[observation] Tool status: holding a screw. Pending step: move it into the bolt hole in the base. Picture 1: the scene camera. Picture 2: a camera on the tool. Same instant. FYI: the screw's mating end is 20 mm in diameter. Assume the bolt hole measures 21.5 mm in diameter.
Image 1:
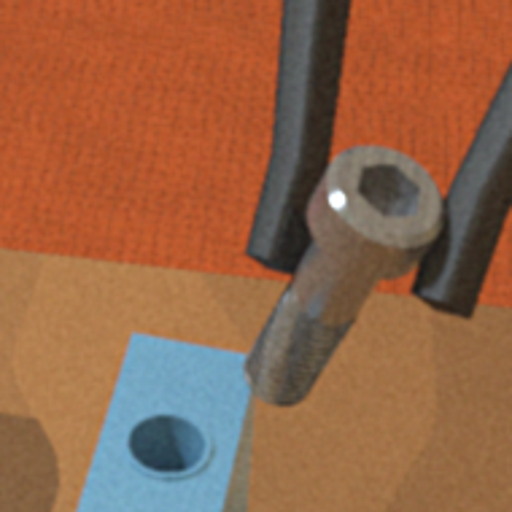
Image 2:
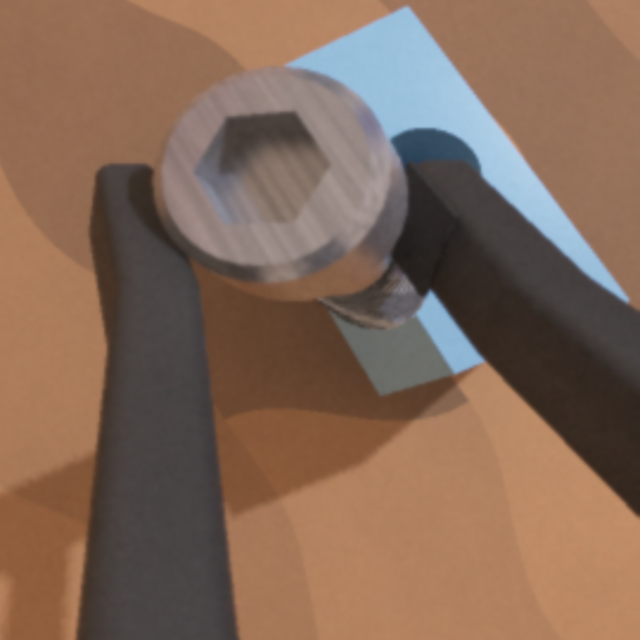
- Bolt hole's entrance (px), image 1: (166, 443)
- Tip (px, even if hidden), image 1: (276, 377)
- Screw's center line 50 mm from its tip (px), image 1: (336, 276)
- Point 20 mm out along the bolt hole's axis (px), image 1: (169, 391)
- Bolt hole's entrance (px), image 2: (427, 171)
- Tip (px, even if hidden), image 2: (375, 284)
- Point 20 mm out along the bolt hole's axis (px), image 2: (451, 144)
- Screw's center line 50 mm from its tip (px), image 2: (322, 231)
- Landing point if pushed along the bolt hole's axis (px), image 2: (362, 295)
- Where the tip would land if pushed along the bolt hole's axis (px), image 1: (273, 413)
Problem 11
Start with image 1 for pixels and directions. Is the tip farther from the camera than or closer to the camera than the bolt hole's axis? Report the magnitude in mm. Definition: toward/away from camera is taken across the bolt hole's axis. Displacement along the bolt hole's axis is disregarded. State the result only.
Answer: Farther, 15 mm
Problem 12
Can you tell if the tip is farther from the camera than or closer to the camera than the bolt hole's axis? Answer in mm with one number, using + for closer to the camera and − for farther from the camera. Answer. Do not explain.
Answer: -15
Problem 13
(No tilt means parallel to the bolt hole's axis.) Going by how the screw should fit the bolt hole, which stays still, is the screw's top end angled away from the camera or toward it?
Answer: The top end is angled 11.4 degrees toward the camera.
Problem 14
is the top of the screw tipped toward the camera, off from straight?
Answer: yes
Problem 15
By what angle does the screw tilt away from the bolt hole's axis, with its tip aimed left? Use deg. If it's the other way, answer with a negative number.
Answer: +15.4
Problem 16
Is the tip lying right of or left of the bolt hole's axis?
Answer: Right
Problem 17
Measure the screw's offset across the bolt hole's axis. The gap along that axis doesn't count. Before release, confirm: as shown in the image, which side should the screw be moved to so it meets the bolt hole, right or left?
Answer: Left
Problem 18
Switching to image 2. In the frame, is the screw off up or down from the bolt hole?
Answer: down
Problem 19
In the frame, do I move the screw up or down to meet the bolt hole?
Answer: up
